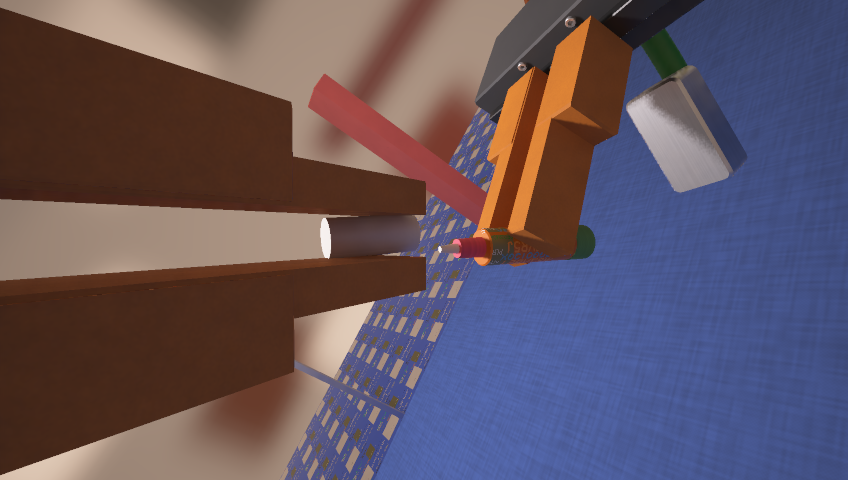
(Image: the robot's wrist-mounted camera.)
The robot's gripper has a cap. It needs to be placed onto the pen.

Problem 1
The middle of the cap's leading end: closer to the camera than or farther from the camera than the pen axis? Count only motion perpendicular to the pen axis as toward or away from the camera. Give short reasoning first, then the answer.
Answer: Leading end at (412, 232), pen at (439, 249)
Gap along the axis ≈ 14.1 mm
Pushed straight on, it lands at (449, 231)
Its miss has a component of 10.5 px closer to the camera
Scale that way ≈ 1.32 px/mm
Offset = 10.5 / 1.32 = 8.0 mm
So: Closer

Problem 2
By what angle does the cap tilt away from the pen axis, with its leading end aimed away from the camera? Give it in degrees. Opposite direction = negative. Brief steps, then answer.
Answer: If it were straight, the cap would be seen about 66° from end-on
It's seen about 64° from end-on
Its rear end leans 66 - 64 = 2° closer to the camera, so its leading end points farther from the camera
So: 2

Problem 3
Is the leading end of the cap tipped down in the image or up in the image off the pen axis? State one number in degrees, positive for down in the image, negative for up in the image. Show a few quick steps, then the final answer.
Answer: Leading end at (412, 232)
20 mm back along its center line: (354, 236)
If it were straight, that would be at (354, 234)
The difference has a component of 2.3 px down in the image
At about 3.2 px/mm, that's 2.3 / 3.2 = 0.7 mm
Its rear end leans asin(0.7 / 20) = 2° that way, so its leading end points up in the image
So: -2
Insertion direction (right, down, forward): [0.90, -0.04, 0.43]
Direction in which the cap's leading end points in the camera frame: [0.89, -0.07, 0.46]
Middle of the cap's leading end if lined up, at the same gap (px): (404, 251)
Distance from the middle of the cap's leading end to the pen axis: 10.2 mm
